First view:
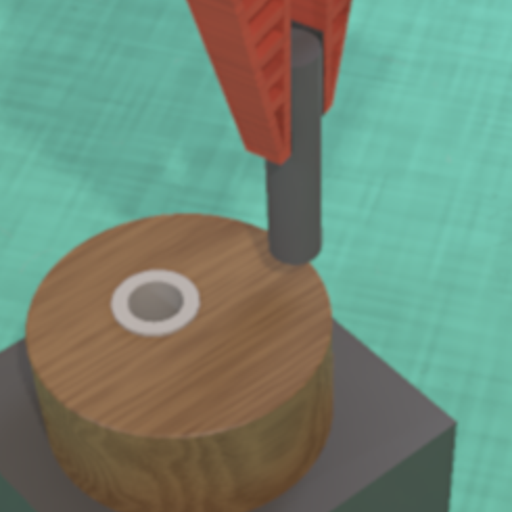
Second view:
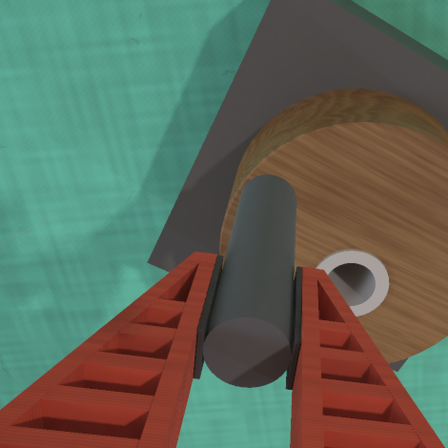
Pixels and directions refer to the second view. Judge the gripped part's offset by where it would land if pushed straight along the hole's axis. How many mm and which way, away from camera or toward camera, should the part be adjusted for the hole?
32.3 mm away from the camera.
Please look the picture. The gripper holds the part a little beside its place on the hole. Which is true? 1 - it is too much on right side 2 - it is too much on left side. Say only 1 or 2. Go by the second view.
2
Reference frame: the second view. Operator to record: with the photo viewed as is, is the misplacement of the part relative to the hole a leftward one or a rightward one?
Leftward
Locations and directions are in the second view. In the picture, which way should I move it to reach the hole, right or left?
right
